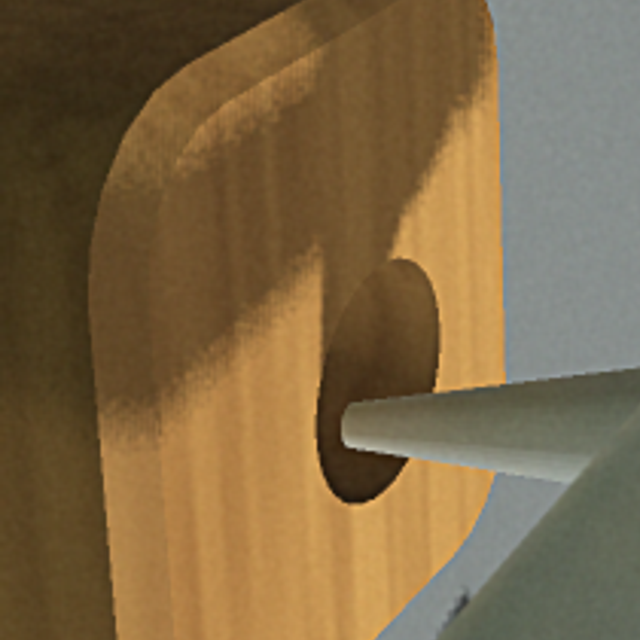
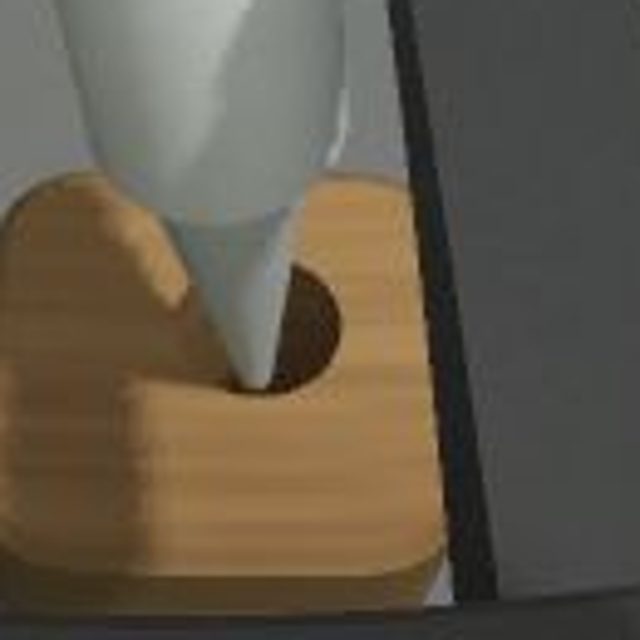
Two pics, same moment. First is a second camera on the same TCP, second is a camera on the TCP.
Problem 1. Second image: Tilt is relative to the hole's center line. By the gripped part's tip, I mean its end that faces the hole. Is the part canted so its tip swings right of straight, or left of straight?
Right
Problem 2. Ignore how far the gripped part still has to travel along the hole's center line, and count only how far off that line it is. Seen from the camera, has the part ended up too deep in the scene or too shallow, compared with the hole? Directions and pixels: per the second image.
Too shallow
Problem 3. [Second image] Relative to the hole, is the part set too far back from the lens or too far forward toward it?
Too far forward toward the lens, 5.4 mm.
